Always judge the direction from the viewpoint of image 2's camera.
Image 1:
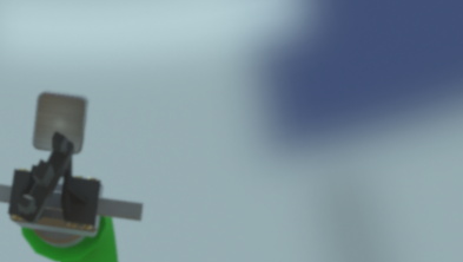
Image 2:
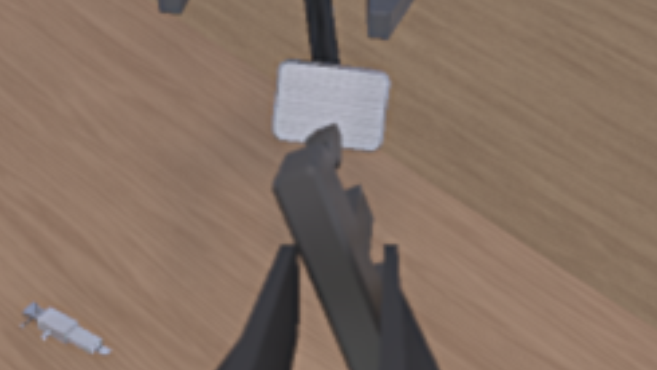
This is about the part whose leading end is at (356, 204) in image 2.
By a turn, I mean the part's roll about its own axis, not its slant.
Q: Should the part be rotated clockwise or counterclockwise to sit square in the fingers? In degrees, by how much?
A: 20.2 deg clockwise
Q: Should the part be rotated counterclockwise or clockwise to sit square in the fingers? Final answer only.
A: Clockwise
